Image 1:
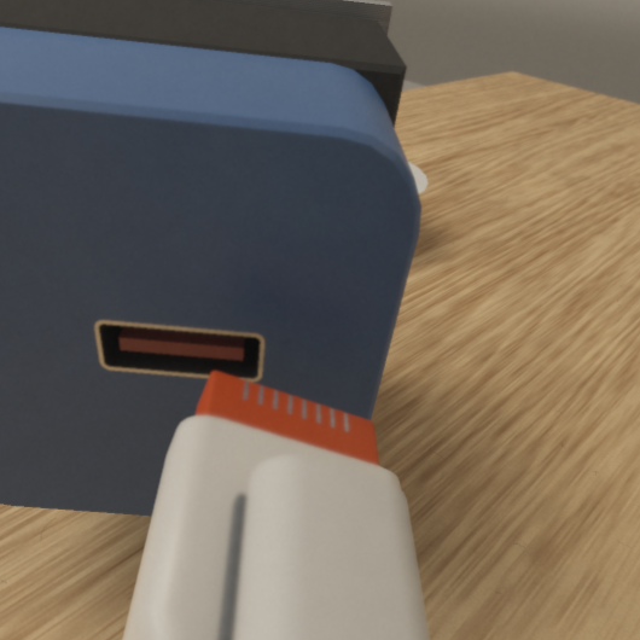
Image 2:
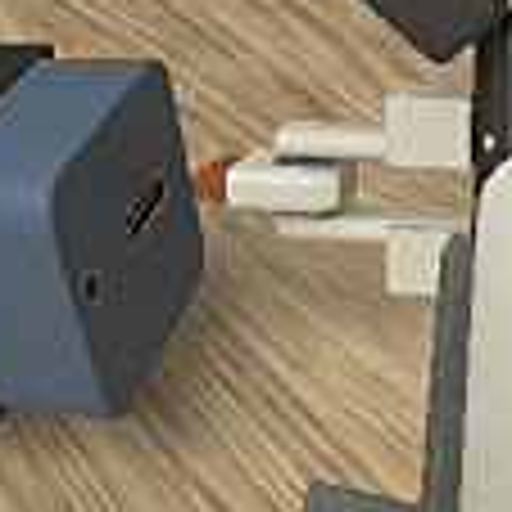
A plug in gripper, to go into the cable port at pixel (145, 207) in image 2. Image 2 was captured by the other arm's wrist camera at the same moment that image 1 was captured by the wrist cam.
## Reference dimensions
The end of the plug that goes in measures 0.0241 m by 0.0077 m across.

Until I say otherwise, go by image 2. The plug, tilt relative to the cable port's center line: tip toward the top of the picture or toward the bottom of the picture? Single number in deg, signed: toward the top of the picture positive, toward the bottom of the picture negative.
1

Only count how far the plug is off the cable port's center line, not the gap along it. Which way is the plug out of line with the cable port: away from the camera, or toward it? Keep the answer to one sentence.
It is out of line away from the camera.

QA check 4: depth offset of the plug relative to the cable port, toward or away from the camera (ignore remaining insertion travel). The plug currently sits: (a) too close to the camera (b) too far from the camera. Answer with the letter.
b

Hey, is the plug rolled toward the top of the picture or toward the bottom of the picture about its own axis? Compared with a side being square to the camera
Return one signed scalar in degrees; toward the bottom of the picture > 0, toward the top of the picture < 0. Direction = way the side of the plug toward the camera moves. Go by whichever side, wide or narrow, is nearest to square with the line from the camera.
16

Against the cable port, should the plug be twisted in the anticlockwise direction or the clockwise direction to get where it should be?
anticlockwise

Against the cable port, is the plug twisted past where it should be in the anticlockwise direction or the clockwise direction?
clockwise

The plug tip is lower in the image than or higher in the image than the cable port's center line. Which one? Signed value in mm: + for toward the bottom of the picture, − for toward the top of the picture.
-9.5

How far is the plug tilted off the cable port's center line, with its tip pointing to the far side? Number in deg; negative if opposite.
-1

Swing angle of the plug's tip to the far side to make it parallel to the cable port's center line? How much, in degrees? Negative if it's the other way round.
1

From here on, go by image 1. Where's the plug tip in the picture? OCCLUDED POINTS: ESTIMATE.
(286, 414)

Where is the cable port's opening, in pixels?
(180, 352)

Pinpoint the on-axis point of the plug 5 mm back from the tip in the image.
(285, 440)

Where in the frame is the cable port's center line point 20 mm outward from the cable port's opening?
(156, 442)

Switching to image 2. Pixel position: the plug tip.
(209, 175)

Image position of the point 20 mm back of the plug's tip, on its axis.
(276, 179)

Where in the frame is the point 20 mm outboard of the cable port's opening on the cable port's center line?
(212, 210)

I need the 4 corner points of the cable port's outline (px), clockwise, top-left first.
(159, 171), (164, 195), (132, 244), (125, 219)

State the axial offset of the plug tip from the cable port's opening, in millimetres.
12.9 mm

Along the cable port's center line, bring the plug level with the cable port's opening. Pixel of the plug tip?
(167, 174)

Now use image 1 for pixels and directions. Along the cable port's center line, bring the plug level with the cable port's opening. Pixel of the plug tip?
(288, 359)
